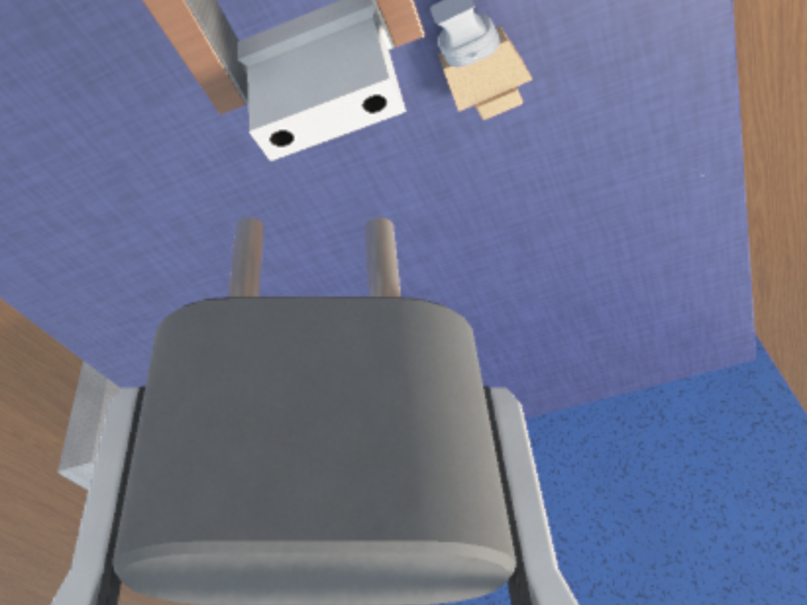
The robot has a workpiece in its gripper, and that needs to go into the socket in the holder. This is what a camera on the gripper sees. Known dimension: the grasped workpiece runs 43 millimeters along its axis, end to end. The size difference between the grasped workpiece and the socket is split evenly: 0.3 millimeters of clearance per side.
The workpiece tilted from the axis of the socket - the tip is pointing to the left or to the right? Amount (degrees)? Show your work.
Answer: Tip at (314, 223)
30 mm back along its center line: (314, 439)
If it were straight, that would be at (339, 437)
The difference has a component of 24.9 px to the left
At about 8.72 px/mm, that's 24.9 / 8.72 = 2.9 mm
Its rear end leans asin(2.9 / 30) = 6° that way, so its tip points to the right
Answer: Right, 6 degrees
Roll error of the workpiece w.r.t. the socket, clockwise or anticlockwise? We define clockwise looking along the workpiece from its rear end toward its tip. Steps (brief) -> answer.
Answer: Across its tip, its midline runs from (236, 223) to (392, 223)
Matched to the socket, that would run from (244, 241) to (388, 204)
So it's rolled about 23° clockwise
Answer: Clockwise
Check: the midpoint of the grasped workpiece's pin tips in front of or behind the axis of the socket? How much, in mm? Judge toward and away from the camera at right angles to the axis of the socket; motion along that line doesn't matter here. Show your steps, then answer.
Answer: Tip at (314, 223), socket at (327, 121)
Gap along the axis ≈ 28.8 mm
Pushed straight in, it lands at (299, 93)
Its miss has a component of 31.4 px toward the viewer
Scale that way ≈ 3.92 px/mm
Offset = 31.4 / 3.92 = 8.0 mm
Answer: In front, 8.0 mm
